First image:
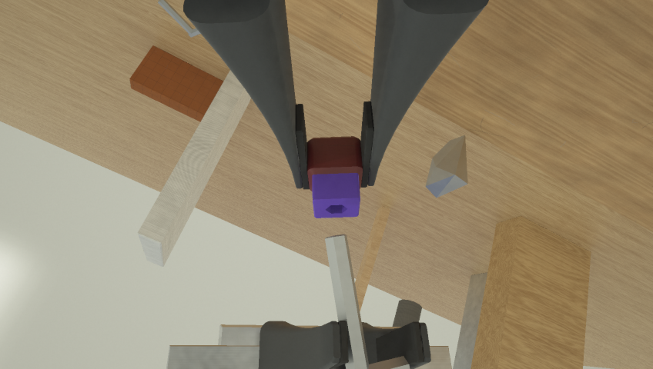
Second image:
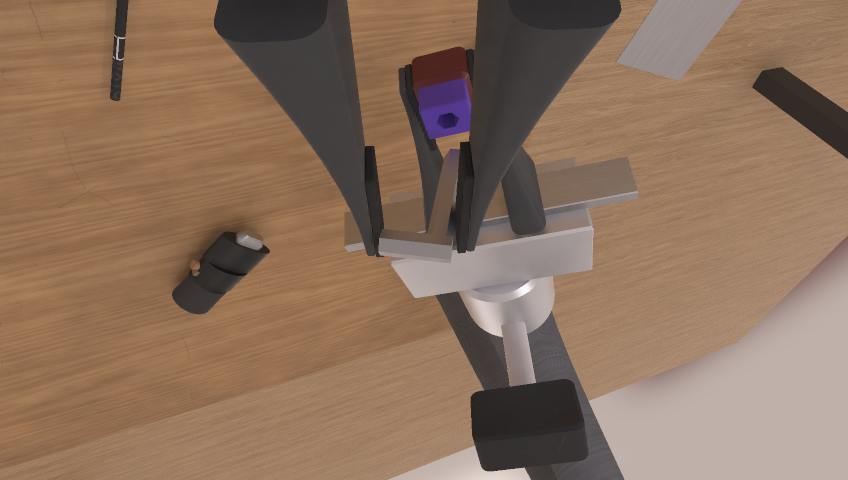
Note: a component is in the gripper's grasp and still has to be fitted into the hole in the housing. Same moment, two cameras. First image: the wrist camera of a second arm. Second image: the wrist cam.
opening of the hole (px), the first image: (336, 209)
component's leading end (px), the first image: (335, 235)
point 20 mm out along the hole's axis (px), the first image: (339, 268)
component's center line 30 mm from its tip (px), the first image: (352, 336)
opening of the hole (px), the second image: (447, 120)
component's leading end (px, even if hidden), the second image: (455, 156)
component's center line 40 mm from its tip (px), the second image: (438, 242)
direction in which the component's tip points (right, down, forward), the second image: [0.16, -0.67, 0.73]
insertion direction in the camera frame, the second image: [-0.05, -0.85, 0.52]
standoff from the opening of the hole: 11 mm
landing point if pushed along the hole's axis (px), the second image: (453, 130)
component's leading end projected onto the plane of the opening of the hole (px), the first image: (334, 203)
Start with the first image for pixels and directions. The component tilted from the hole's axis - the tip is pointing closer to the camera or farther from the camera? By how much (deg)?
closer, 19°
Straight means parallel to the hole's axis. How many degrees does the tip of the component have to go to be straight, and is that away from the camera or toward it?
19°, away from the camera
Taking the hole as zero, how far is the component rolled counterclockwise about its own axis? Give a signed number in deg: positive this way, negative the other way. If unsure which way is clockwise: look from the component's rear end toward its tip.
-14
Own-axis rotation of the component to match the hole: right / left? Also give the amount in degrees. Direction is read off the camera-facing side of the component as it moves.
left, 14°
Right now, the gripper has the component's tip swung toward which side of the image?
Left
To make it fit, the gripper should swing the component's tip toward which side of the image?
Right
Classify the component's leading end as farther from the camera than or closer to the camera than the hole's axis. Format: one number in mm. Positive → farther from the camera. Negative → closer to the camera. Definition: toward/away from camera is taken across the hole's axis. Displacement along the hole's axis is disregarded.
-5
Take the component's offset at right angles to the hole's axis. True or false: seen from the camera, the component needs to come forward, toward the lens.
False
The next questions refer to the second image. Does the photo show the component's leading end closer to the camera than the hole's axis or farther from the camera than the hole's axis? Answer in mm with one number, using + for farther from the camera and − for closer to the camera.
5
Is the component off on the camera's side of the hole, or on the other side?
the other side
